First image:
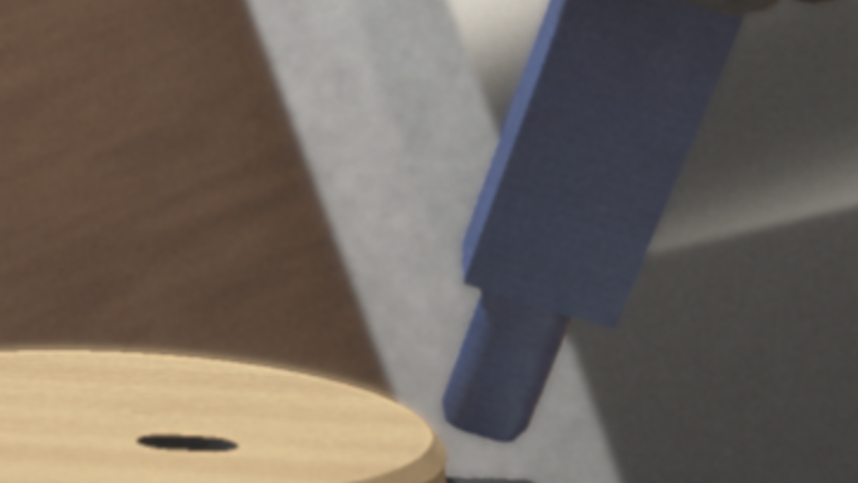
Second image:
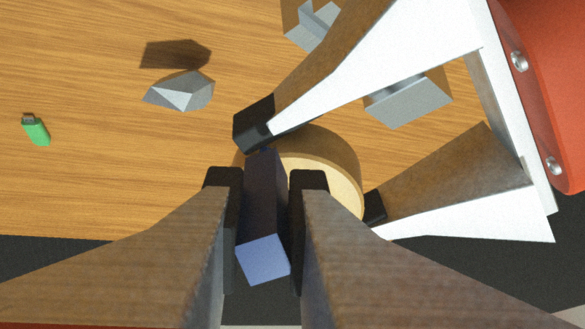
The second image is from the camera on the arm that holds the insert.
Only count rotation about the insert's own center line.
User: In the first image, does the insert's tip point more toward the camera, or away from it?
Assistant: Away
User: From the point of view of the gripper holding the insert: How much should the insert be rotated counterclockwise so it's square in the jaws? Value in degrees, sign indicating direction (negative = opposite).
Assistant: -23
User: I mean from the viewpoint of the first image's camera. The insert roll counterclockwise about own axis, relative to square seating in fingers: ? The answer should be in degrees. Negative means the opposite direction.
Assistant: +23
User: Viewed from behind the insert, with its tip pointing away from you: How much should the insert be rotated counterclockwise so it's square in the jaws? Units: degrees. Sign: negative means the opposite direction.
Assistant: -23
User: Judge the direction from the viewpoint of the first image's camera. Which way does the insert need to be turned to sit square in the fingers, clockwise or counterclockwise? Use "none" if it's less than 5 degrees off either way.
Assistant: Clockwise
